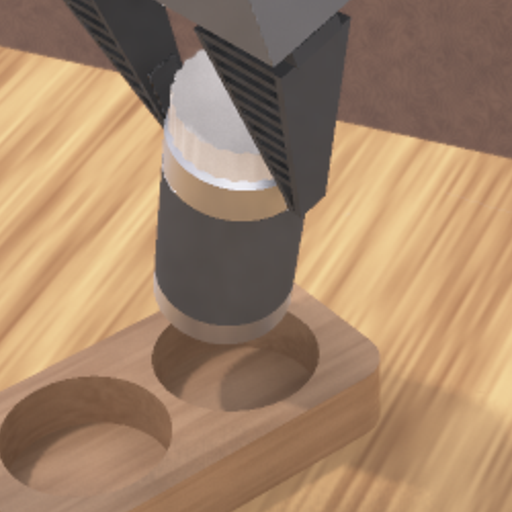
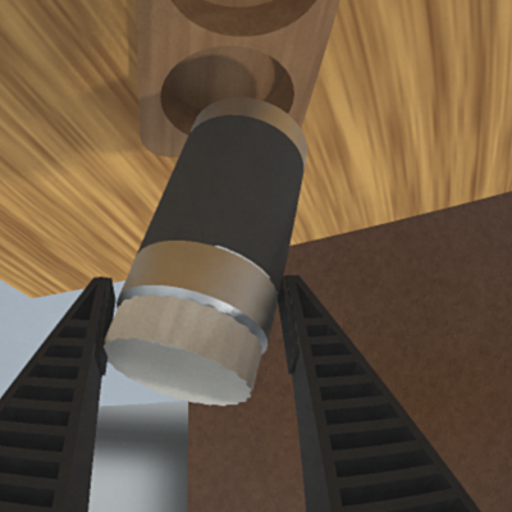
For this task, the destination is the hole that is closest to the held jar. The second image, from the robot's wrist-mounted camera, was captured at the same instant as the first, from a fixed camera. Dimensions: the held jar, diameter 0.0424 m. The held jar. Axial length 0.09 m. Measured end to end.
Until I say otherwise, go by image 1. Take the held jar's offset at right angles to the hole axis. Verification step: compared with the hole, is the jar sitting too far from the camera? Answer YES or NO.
YES
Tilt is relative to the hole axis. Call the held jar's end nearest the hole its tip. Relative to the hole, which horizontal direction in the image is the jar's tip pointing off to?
Left
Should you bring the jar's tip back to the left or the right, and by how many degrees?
The right, 6°
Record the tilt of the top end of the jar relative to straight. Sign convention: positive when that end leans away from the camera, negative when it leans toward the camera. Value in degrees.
-16°
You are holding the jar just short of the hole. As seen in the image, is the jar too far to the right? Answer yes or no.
No
